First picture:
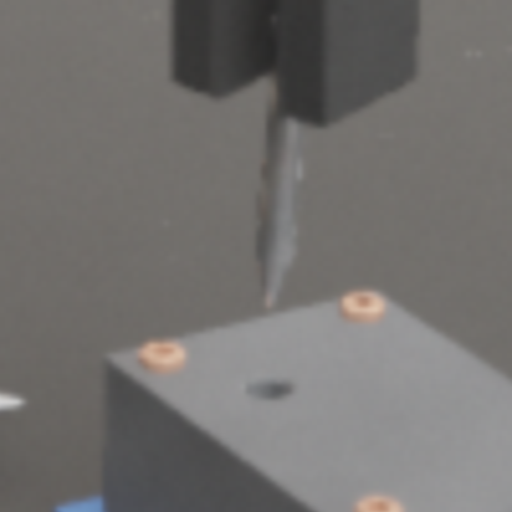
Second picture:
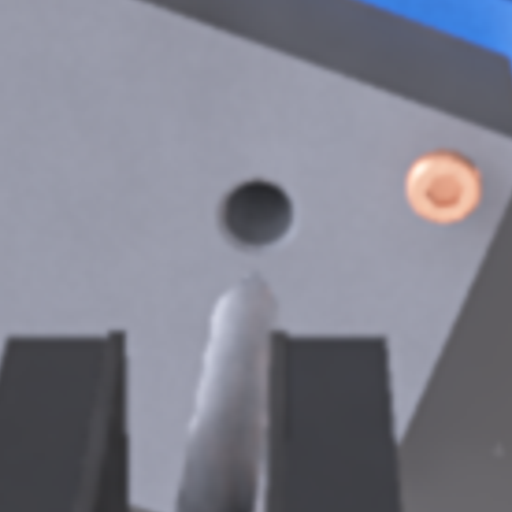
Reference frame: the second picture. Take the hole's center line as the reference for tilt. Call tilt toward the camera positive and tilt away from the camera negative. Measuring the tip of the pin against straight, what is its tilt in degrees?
+2°
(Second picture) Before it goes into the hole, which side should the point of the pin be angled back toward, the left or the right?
It should be angled back toward the left.
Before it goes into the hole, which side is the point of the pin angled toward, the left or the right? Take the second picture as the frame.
It's angled toward the right.
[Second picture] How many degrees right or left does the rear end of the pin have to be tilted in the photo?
3° right.
